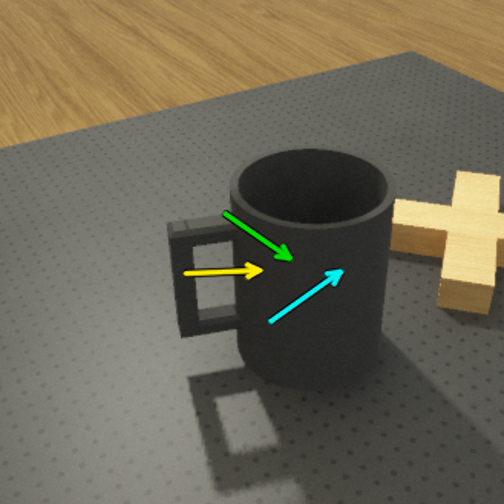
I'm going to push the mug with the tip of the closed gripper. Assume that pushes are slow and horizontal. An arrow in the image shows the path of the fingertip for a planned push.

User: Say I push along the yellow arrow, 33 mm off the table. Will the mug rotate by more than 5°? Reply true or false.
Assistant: true
